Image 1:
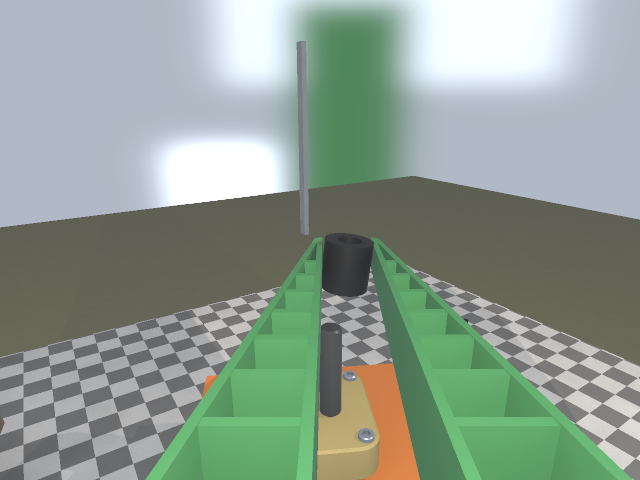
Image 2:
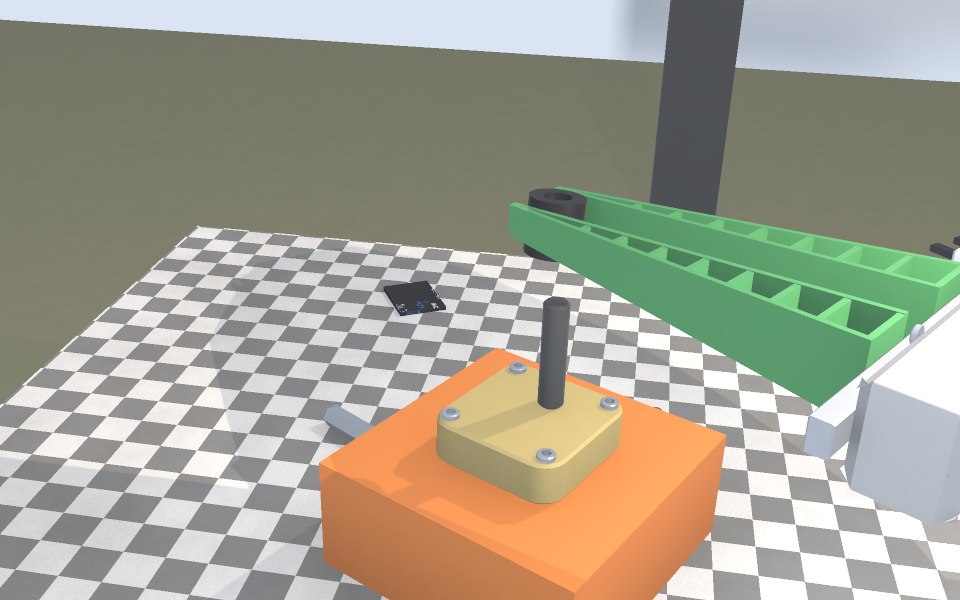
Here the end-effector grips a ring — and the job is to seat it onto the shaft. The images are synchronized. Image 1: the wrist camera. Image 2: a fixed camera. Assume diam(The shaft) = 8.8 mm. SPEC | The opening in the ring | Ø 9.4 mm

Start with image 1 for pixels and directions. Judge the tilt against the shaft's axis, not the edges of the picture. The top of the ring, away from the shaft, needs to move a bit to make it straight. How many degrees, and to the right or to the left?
6.6° to the left
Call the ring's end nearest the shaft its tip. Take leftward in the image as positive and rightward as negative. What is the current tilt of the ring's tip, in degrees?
6.6°
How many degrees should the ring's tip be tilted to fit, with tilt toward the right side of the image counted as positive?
6.6°
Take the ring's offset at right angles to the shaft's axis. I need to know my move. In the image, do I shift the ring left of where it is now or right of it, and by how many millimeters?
Left of it, 4.6 mm
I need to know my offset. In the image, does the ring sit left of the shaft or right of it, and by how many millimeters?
Right of it, 4.6 mm
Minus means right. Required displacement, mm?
4.6 mm
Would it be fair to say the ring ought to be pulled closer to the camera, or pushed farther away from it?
pulled
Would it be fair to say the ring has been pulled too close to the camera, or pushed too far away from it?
pushed
